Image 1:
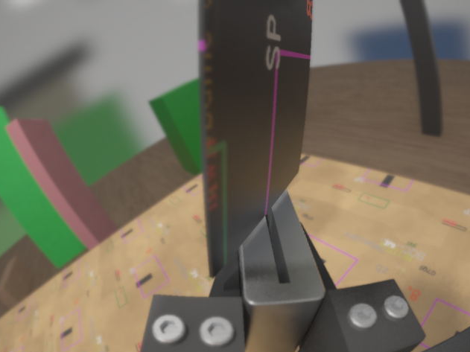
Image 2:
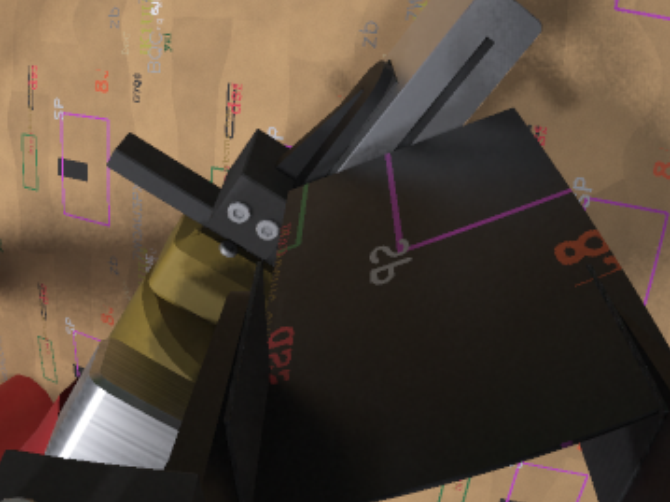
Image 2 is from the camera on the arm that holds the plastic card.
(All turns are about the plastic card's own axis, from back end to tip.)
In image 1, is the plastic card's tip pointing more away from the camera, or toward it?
away
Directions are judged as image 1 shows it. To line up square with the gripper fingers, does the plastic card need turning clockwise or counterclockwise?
clockwise
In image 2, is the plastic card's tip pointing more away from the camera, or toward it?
away
